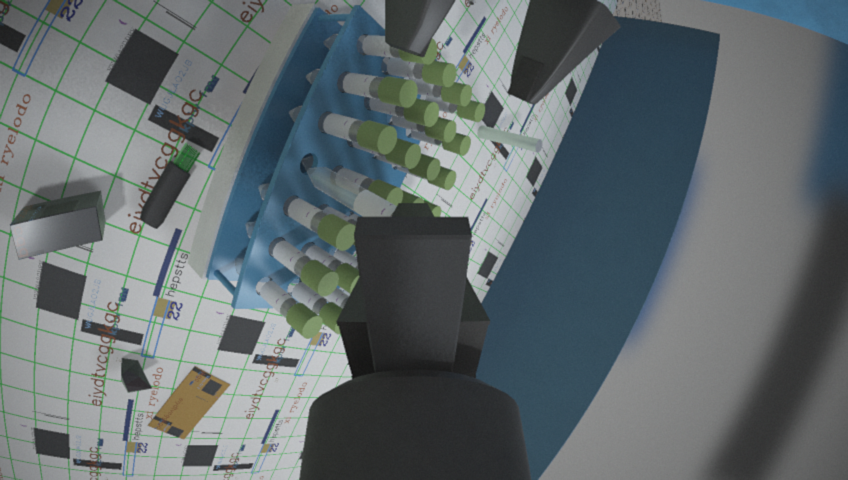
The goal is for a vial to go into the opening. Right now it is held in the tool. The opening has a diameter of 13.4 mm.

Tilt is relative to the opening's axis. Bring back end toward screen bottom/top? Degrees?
Toward screen top, 4°

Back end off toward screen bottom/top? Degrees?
Toward screen bottom, 4°

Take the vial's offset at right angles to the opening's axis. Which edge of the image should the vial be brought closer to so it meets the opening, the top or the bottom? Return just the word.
top

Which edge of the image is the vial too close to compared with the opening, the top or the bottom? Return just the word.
bottom

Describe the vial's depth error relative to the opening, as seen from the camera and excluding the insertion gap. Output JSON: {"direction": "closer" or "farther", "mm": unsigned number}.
{"direction": "closer", "mm": 5.0}

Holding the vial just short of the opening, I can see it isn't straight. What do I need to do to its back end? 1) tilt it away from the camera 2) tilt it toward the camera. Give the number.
2
